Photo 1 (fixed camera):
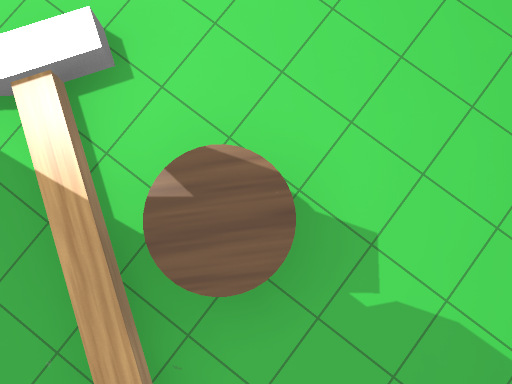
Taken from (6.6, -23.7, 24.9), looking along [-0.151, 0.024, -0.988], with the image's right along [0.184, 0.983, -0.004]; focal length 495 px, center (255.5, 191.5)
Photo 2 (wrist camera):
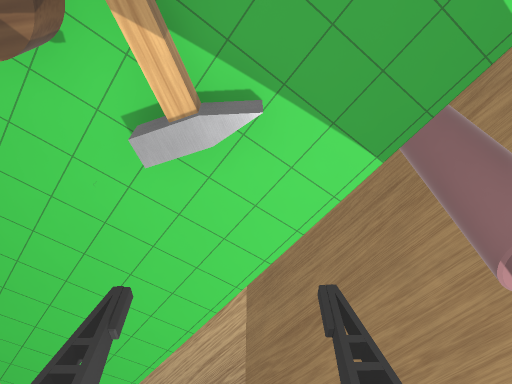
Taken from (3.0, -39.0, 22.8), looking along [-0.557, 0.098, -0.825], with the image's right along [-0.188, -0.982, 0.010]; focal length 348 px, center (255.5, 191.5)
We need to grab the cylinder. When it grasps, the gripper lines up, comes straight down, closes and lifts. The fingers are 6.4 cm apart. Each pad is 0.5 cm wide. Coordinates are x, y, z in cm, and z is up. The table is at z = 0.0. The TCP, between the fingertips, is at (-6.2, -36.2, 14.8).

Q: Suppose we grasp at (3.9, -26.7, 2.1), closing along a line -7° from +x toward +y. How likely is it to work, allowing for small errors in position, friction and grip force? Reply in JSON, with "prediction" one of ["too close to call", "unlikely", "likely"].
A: {"prediction": "too close to call"}
